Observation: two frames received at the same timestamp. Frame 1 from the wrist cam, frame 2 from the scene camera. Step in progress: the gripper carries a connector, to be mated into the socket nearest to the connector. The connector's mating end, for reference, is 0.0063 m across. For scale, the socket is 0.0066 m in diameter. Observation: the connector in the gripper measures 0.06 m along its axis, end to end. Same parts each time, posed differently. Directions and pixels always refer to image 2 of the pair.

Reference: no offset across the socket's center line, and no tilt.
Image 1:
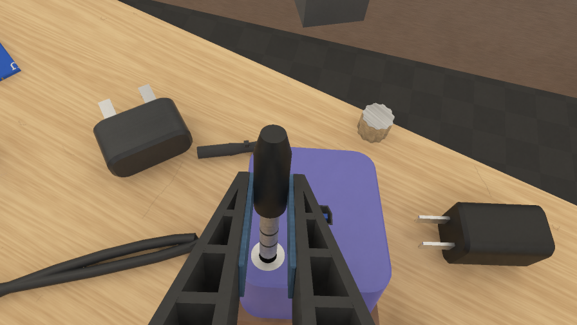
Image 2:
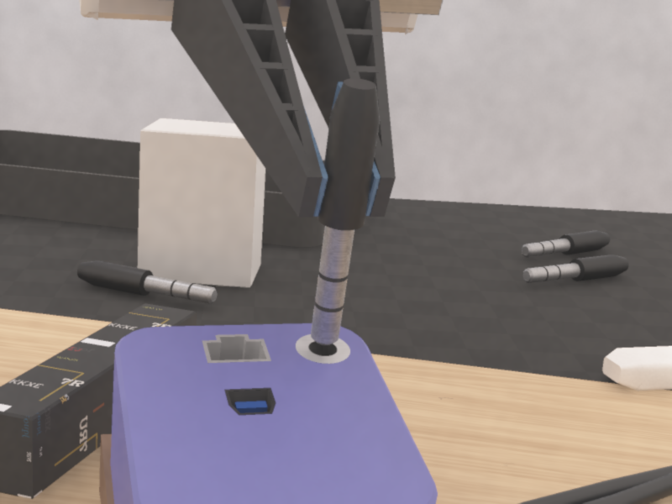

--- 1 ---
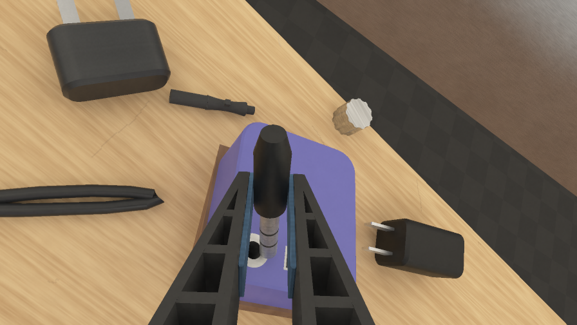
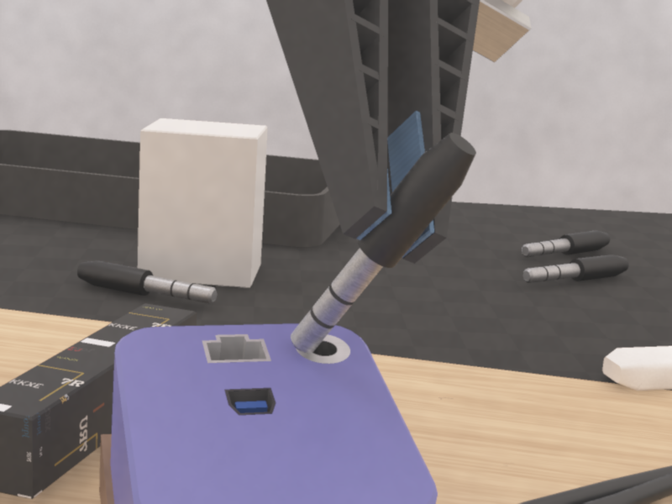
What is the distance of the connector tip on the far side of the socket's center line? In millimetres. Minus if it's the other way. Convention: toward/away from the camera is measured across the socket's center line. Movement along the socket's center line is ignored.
-2
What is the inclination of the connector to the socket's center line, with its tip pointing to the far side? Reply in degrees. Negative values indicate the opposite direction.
4
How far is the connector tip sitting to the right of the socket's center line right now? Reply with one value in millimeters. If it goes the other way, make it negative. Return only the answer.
-5
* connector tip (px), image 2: (300, 345)
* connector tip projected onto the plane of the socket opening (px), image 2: (299, 349)
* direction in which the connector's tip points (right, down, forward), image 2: [-0.55, 0.70, 0.45]

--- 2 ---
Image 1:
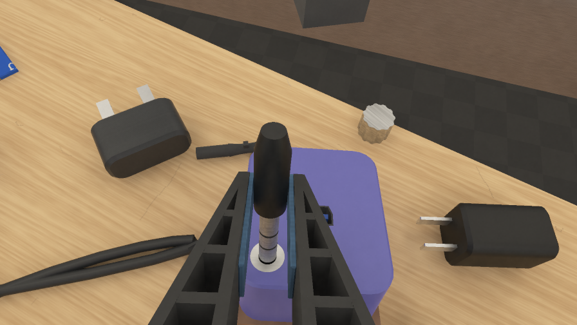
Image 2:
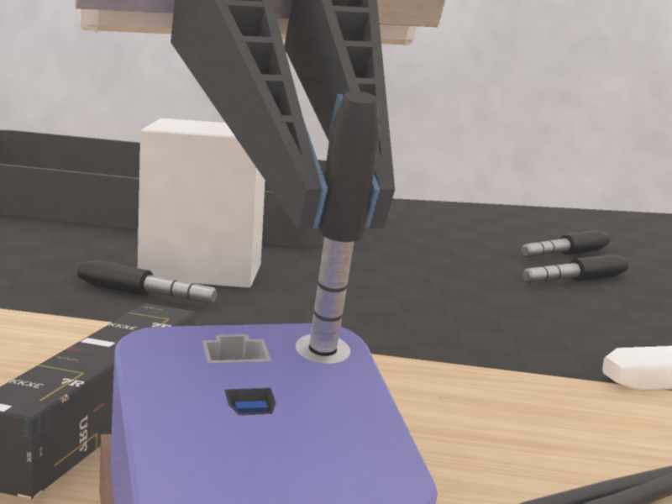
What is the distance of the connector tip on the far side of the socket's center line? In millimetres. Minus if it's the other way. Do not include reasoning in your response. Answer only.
0
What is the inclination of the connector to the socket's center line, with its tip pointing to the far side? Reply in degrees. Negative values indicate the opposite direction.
2
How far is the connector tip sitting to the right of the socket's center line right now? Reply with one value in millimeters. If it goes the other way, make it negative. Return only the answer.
0
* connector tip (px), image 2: (322, 347)
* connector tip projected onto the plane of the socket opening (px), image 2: (322, 348)
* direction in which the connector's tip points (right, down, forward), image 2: [-0.13, 0.87, 0.48]

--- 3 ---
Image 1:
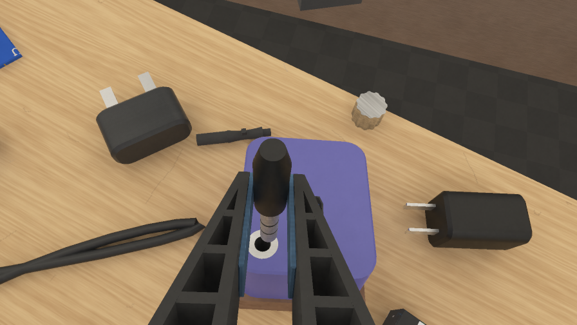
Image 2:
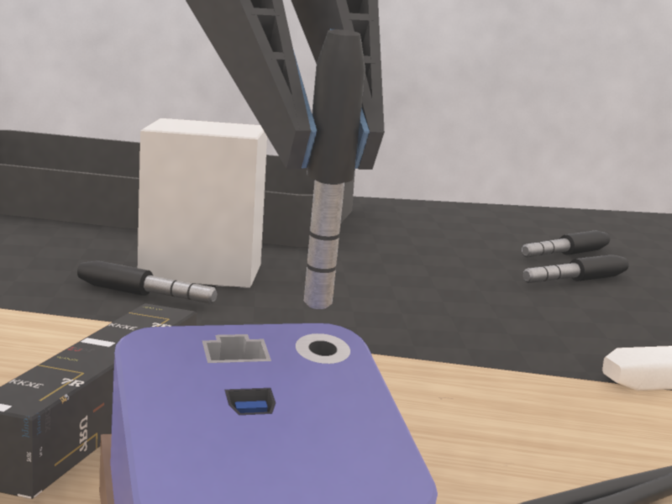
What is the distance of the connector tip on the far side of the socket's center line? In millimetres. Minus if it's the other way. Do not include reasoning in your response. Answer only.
0
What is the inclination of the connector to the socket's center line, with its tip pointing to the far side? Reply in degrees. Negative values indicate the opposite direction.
-6
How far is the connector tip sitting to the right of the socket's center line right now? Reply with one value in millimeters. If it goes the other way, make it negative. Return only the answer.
-2
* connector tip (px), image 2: (317, 305)
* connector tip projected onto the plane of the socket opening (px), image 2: (312, 346)
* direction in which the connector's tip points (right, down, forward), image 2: [-0.09, 0.93, 0.36]
